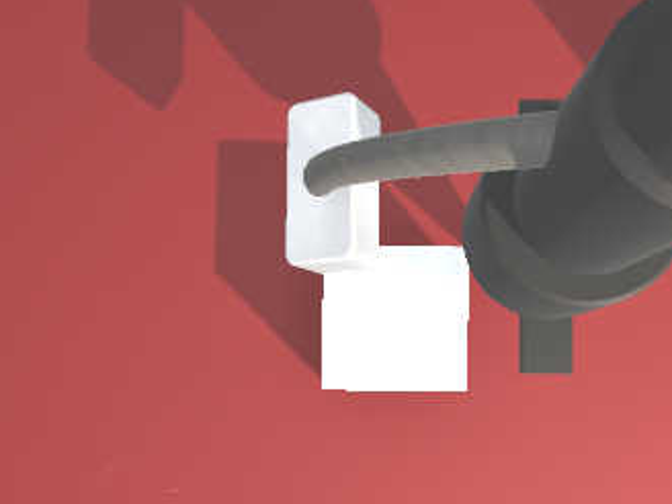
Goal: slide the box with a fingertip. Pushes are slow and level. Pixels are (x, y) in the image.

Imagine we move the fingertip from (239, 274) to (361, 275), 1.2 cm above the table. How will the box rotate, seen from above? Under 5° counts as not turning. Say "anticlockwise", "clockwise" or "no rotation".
clockwise
